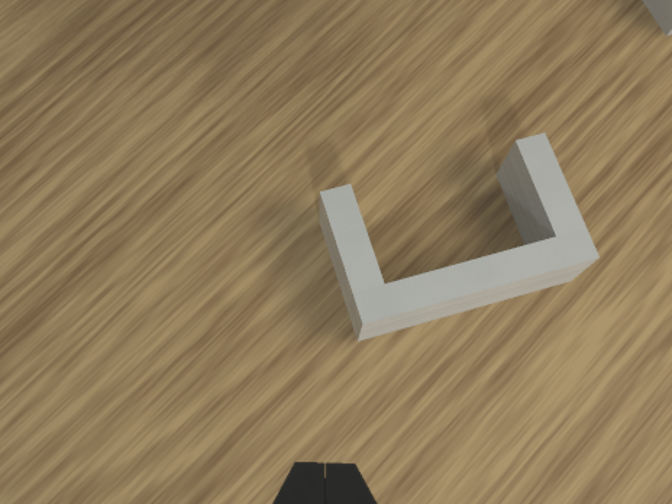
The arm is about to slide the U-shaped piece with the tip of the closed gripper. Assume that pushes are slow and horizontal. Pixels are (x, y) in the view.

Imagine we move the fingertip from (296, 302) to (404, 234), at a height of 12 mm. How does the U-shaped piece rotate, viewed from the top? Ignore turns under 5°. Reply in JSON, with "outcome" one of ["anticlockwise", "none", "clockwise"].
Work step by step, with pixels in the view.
In the view, it goes mostly right.
The center of mass is at (457, 256).
The push's line passes above the center of mass.
Pushing right, above the center of mass, turns it clockwise.
Answer: {"outcome": "clockwise"}
